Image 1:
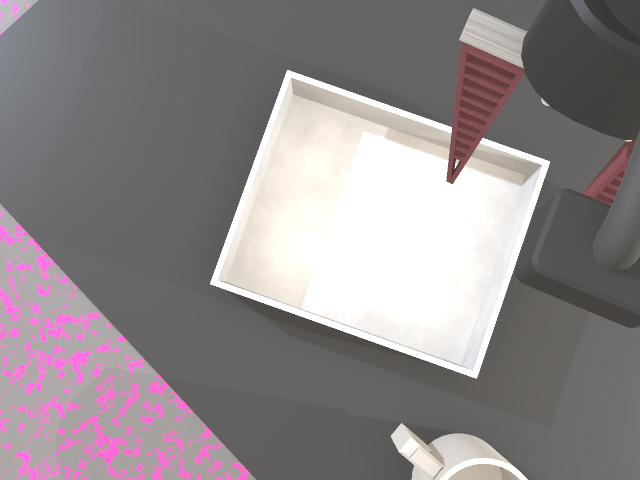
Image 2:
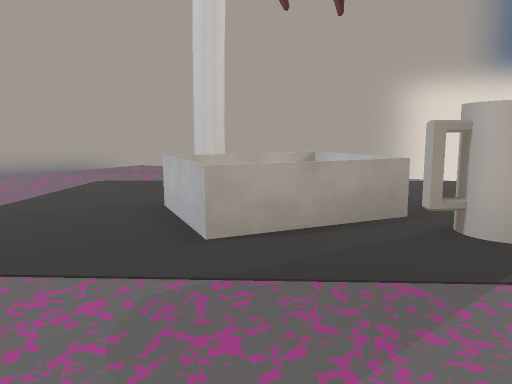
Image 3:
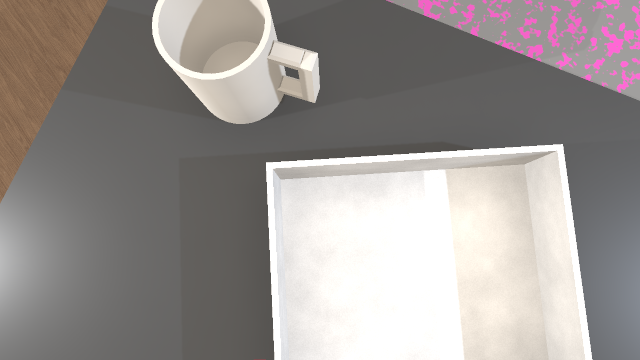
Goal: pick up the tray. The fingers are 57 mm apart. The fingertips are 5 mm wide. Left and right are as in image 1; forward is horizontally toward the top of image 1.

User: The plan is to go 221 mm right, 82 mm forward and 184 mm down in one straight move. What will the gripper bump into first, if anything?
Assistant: The sponge
